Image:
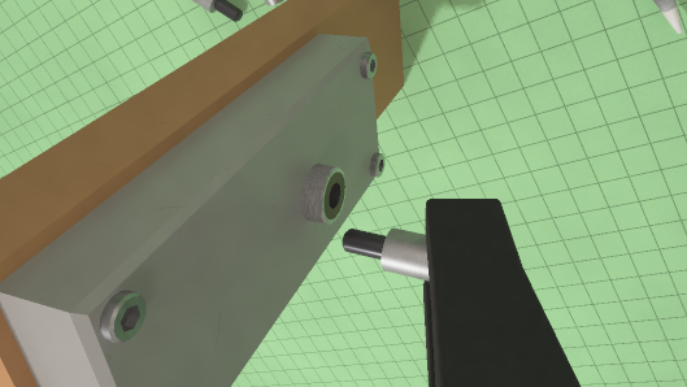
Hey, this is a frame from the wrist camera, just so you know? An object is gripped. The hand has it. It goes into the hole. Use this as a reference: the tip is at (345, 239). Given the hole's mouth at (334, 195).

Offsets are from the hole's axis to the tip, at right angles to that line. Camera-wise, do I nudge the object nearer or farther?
nearer
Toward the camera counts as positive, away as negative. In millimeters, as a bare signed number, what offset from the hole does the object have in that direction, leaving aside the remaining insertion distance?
-7.8
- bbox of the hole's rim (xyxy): [328, 182, 340, 208]
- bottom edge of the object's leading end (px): (344, 247)
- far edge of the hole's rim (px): (339, 197)
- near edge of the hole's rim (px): (329, 194)
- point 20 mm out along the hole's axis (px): (418, 210)
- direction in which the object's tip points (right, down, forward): [-0.93, -0.13, 0.35]
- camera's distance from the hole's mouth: 14.0 cm
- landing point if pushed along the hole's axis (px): (340, 238)
